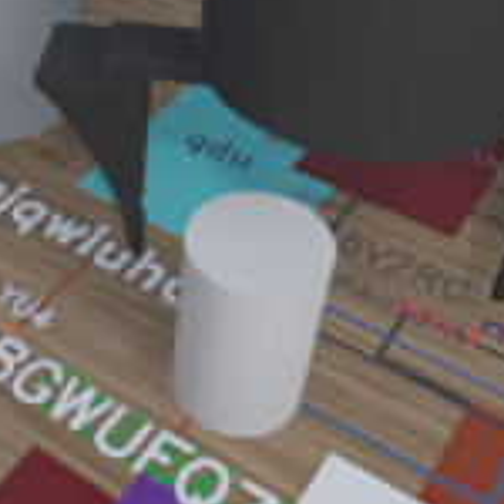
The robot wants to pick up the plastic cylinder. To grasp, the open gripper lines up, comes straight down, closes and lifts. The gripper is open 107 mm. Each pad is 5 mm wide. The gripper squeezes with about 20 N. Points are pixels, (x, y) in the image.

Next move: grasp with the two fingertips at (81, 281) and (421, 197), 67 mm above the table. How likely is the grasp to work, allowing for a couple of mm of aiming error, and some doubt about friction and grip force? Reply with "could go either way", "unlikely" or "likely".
could go either way
